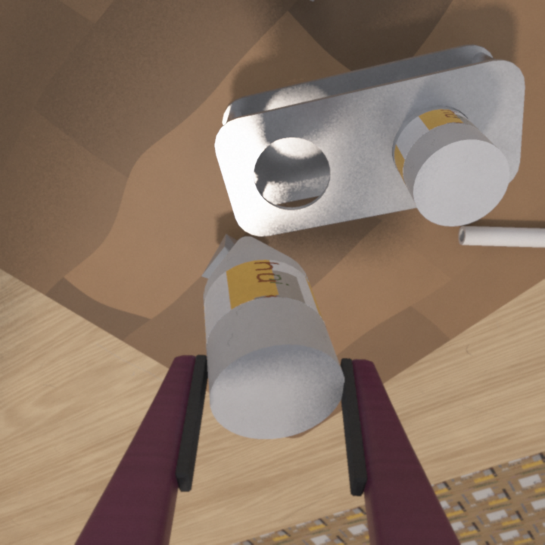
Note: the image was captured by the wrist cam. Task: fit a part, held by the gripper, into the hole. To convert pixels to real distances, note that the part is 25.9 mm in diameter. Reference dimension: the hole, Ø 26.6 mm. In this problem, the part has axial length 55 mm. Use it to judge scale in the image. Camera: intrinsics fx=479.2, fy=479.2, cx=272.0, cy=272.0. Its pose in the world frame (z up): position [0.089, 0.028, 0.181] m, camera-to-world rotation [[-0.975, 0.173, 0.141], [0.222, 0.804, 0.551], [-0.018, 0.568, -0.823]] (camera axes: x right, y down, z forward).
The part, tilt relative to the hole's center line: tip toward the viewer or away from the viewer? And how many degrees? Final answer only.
away, 1°
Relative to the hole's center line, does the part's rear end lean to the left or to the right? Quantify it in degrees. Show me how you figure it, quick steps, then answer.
Tip at [246, 246]
50 mm back along its center line: [274, 376]
If it were straight, that would be at [231, 379]
The difference has a component of 42.8 px to the right
At about 5.07 px/mm, that's 42.8 / 5.07 = 8.4 mm
Its rear end leans asin(8.4 / 50) = 10° that way, so its tip points to the left
So: right, 10°
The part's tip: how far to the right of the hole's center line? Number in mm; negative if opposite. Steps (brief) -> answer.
Tip at [246, 246], hole at [291, 175]
Gap along the axis ≈ 38.6 mm
Pushed straight in, it lands at [253, 188]
Its miss has a component of 37.4 px to the left
Scale that way ≈ 2.89 px/mm
Offset = 37.4 / 2.89 = 12.9 mm
So: -12.9
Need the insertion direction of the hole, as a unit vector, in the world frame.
[0.00, 0.00, -1.00]
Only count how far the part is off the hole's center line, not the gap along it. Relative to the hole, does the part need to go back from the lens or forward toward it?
Forward toward the lens, 5.3 mm.
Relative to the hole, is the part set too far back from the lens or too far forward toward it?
Too far back from the lens, 5.3 mm.
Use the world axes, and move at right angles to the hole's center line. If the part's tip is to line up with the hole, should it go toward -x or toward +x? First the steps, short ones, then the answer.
Move to the right ≈ 12.9 mm, along [-0.97, 0.26, 0.00]
Move away from the viewer ≈ -5.3 mm, along [0.26, 0.97, 0.00]
x: 12.9 × -0.97 + -5.3 × 0.26 = -13.9 mm
So: -x
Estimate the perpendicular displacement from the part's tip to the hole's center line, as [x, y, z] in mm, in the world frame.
[-13.9, -1.8, 0.0]
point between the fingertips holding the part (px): [273, 364]
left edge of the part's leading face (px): [235, 246]
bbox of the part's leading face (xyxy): [235, 236, 258, 255]
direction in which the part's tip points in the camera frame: [-0.15, -0.56, 0.81]
